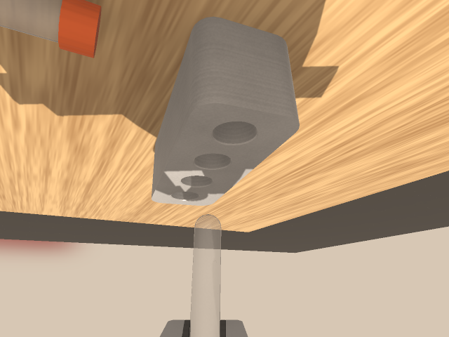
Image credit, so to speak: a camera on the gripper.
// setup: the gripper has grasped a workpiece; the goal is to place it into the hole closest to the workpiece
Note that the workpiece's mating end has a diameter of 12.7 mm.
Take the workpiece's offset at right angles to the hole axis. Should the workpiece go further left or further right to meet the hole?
left
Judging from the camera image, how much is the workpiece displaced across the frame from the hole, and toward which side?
5.5 mm toward the right
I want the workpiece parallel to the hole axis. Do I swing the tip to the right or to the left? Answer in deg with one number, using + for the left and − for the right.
2
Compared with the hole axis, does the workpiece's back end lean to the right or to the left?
Left
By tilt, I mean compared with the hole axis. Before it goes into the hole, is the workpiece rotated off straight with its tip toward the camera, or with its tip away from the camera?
It's rotated with its tip toward the camera.
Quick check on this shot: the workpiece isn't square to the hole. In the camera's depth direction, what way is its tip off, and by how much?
Toward the camera, 3°
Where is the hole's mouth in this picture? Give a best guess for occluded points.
x=196, y=181
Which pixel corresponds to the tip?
x=208, y=214
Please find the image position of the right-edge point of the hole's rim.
x=212, y=181
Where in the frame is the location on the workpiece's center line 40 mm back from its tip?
x=205, y=306
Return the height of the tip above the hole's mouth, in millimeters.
16.1 mm
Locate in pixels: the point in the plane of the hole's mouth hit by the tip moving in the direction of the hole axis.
x=207, y=183
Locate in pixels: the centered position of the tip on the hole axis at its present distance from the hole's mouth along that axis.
x=196, y=213
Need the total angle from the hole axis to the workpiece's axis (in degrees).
3 degrees
